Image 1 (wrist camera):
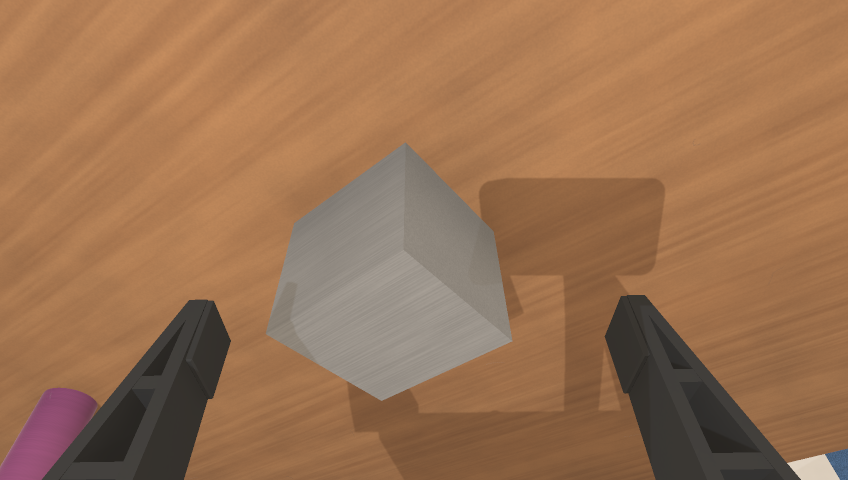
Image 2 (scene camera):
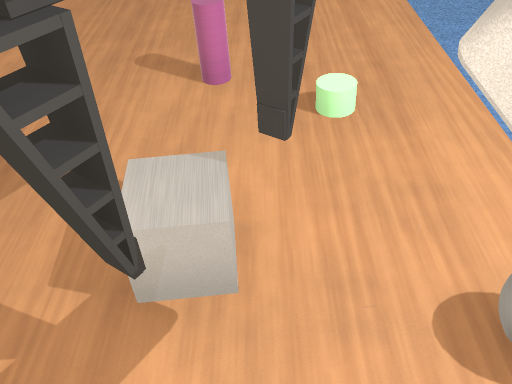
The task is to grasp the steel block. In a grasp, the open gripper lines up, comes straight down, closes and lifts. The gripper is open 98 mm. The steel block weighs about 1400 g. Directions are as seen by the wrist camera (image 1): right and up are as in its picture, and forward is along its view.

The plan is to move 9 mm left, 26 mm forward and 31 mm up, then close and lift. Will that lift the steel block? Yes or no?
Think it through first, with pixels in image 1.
Open fingertips: [226, 206] and [550, 203]
Their height above the table: 34 mm
Way in: clear.
The fingers overlap it by 20 mm from their tips.
They meet a corner or a slope.
That's too steep for friction to hold.
Answer: No

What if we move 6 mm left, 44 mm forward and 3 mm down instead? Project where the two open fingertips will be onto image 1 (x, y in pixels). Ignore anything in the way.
[257, 309] and [547, 306]
